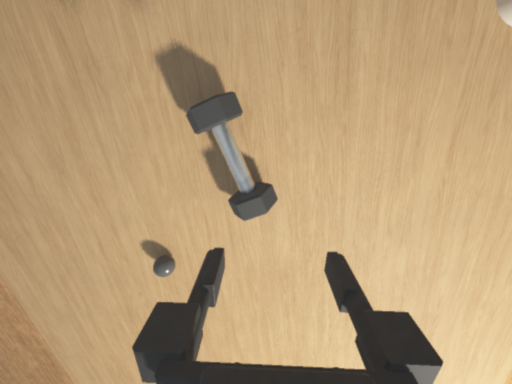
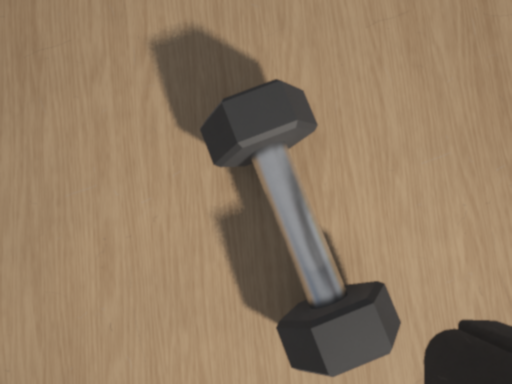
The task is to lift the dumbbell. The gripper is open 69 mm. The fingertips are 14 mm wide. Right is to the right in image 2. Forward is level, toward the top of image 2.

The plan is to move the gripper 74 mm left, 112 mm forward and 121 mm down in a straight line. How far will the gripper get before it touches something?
All the way
